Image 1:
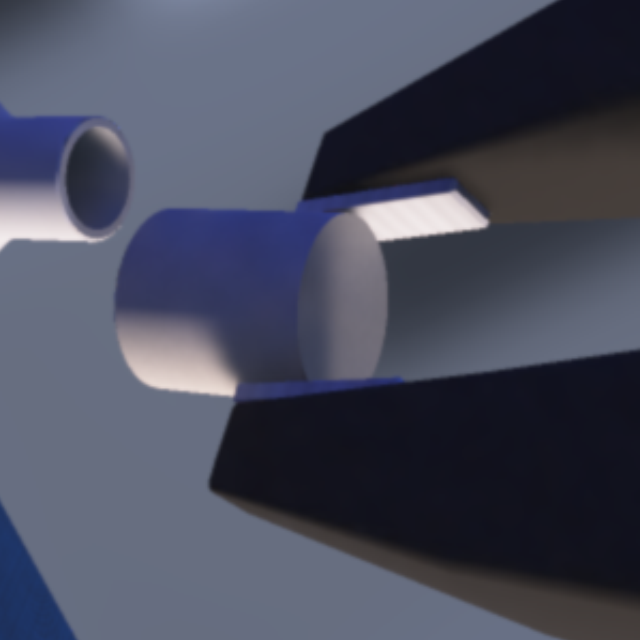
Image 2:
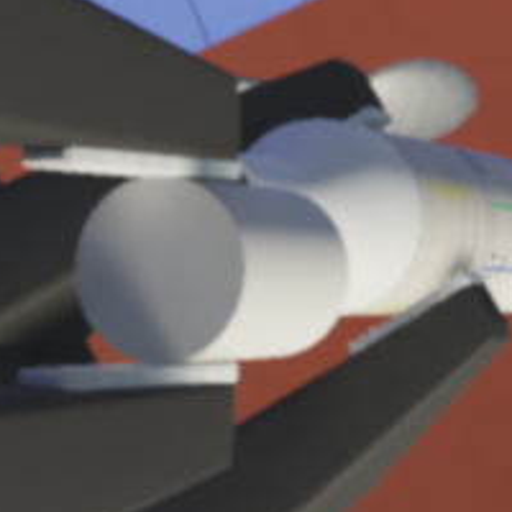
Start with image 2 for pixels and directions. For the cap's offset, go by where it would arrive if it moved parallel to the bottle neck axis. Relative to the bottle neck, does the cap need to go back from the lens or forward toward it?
Back from the lens, 9.2 mm.

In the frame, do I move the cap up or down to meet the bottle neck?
up

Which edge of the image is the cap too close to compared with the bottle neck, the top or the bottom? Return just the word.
bottom

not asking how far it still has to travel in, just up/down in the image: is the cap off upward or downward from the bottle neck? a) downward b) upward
a
